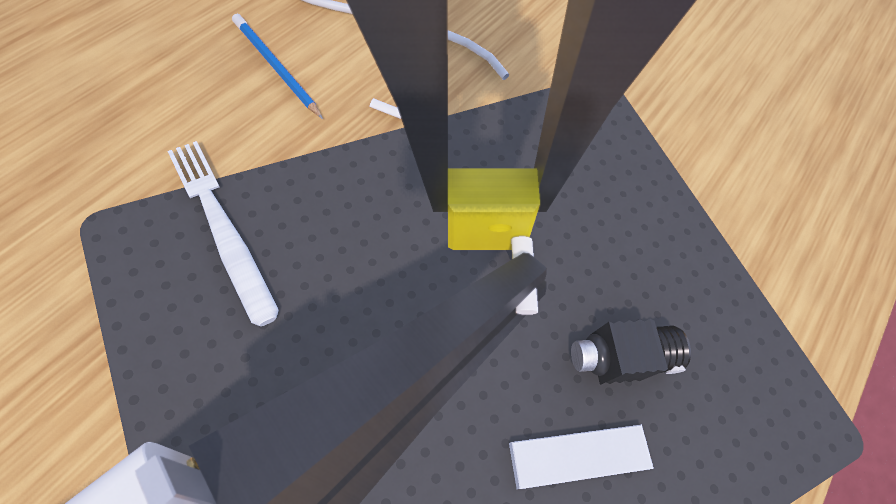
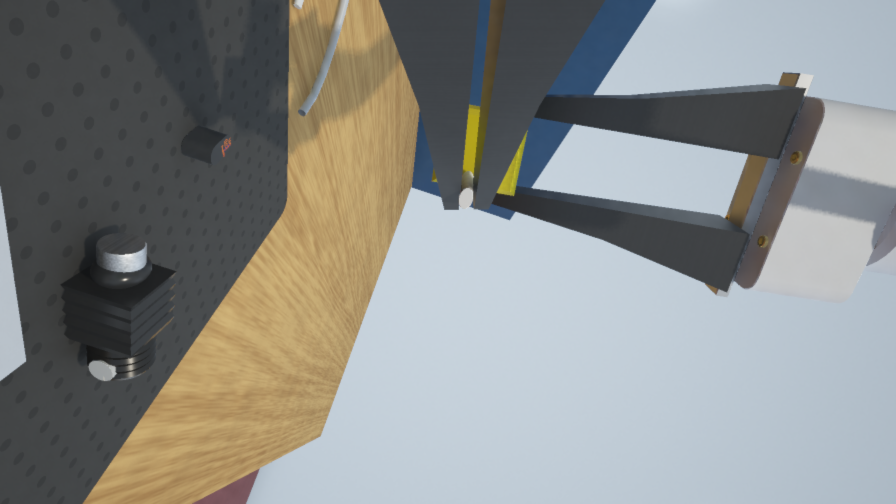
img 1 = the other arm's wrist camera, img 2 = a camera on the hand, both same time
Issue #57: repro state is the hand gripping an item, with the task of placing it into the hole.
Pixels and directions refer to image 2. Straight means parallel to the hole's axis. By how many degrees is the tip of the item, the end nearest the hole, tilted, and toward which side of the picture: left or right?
3° to the left
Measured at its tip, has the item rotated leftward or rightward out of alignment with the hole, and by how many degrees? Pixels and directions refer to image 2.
Leftward, 3°
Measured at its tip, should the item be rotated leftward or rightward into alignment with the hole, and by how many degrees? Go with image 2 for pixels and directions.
Rightward, 3°
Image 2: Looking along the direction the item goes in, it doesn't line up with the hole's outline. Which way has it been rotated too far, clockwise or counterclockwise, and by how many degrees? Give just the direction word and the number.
clockwise 5
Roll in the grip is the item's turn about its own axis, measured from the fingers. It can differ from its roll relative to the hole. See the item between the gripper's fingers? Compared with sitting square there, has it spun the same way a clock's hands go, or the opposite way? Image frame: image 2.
It has spun the same way as a clock's hands, by 14°.
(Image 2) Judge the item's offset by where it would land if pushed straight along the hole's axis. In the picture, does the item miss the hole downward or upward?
It misses downward in the picture.
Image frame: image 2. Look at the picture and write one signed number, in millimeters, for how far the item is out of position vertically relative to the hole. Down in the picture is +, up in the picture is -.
+7 mm
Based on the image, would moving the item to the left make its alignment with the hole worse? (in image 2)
Yes
